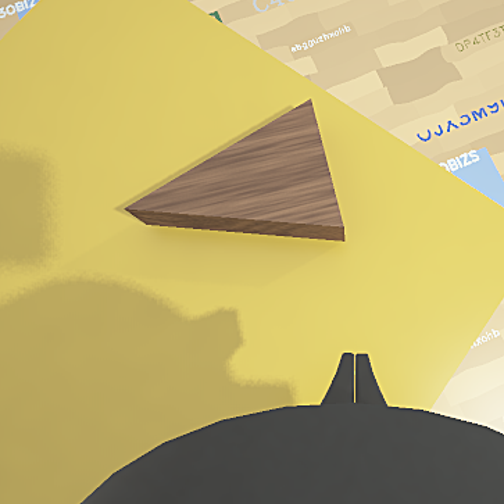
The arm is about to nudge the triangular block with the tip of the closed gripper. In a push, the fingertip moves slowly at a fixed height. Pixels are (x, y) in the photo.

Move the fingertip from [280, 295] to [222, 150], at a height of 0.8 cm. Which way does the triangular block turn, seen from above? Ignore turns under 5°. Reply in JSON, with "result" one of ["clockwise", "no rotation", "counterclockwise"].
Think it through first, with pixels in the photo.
In the photo, it goes mostly up.
The center of mass is at [265, 186]. Projected to the push's height, it's at [266, 190].
The push's line passes left of the center of mass.
Pushing up, left of the center of mass, turns it clockwise.
Answer: {"result": "clockwise"}
